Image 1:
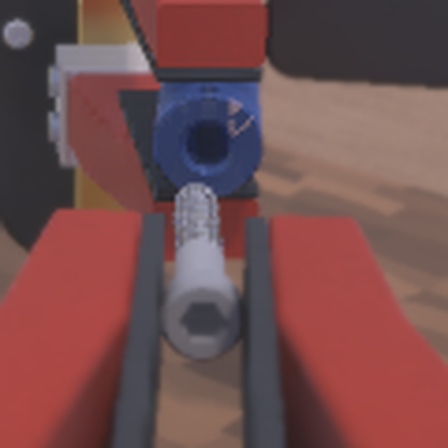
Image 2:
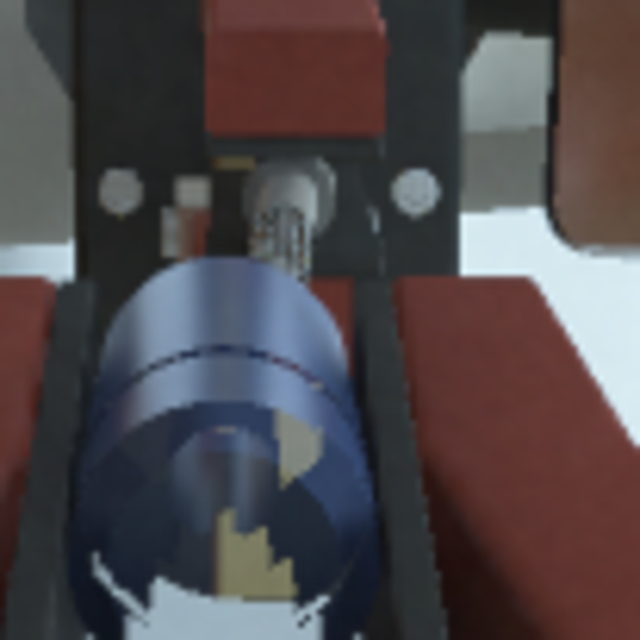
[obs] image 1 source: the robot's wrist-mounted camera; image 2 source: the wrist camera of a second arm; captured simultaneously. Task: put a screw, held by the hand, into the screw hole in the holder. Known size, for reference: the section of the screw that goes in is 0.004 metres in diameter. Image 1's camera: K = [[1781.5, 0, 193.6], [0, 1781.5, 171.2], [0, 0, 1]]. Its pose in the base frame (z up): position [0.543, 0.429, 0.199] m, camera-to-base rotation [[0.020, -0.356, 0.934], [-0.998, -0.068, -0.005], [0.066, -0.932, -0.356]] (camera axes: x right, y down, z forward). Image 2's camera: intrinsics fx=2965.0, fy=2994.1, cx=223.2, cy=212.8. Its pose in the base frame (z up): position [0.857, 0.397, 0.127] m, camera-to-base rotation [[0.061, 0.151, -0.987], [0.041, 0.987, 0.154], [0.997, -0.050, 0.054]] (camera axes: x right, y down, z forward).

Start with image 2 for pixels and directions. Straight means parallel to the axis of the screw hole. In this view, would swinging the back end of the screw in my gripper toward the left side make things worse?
No

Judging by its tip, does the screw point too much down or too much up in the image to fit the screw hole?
down

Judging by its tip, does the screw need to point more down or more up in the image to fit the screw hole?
up

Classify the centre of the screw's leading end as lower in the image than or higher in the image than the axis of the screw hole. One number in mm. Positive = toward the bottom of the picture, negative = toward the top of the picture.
0.9

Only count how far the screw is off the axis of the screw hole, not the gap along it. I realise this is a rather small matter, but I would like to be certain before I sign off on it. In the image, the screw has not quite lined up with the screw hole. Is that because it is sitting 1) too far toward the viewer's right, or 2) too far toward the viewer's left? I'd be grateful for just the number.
1

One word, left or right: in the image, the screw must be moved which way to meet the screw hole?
left
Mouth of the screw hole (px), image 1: (207, 147)
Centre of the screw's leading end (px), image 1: (196, 204)
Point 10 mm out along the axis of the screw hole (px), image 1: (207, 175)
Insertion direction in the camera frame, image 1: [0.02, -0.30, 0.95]
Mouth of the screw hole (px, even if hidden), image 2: (223, 377)
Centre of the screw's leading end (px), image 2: (270, 293)
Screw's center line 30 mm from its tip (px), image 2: (288, 198)
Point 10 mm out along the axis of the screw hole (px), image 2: (223, 336)
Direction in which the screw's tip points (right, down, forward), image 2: [-0.06, 0.18, -0.98]
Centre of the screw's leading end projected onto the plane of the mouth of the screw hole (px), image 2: (279, 396)
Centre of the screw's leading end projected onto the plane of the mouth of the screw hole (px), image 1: (199, 122)

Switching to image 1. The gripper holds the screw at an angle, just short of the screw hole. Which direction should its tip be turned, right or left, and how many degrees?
Right, 2 degrees

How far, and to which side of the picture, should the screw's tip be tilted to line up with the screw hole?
2° to the right

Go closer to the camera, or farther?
Farther.

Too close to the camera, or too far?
Too close.
